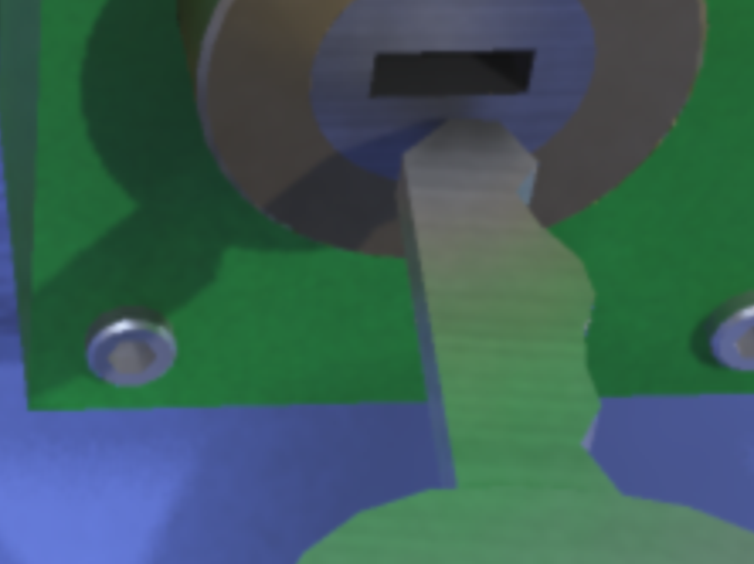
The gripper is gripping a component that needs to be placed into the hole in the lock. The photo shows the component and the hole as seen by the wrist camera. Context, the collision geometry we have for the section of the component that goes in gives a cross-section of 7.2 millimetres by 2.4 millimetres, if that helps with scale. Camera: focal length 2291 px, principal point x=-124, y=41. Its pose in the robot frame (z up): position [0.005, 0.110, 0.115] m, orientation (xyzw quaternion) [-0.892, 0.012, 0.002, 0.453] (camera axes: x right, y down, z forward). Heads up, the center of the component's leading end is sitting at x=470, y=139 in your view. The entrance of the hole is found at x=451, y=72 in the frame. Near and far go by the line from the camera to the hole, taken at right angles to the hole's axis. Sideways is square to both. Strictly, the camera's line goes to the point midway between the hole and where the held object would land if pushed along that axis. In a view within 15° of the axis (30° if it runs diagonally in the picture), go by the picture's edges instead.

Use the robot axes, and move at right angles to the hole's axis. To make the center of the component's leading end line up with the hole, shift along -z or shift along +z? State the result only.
+z
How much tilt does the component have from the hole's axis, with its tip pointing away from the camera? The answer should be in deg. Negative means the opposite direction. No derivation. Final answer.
3
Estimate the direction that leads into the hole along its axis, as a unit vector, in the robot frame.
[0.00, 1.00, 0.00]
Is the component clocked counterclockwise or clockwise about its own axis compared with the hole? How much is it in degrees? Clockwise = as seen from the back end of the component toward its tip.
Clockwise, 1°
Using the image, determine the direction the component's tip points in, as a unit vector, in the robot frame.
[0.10, 0.99, -0.01]
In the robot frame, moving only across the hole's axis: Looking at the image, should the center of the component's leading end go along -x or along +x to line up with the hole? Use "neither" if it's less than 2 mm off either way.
neither
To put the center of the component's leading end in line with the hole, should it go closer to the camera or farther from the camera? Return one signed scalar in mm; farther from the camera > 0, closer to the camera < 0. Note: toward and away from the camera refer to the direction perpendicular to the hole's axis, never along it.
-3.2
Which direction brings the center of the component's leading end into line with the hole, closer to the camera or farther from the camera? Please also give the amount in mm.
Closer, 3.2 mm
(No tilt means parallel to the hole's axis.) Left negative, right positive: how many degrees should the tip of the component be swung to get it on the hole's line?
-5°
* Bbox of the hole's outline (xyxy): [368, 48, 536, 97]
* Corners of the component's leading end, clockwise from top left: x=451, y=118, x=498, y=120, x=490, y=160, x=443, y=158
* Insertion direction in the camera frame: [-0.02, -0.59, 0.81]
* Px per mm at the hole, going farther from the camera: 16.6
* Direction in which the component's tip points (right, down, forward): [0.08, -0.58, 0.81]
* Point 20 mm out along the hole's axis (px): x=564, y=376
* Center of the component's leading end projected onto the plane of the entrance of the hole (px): x=464, y=122
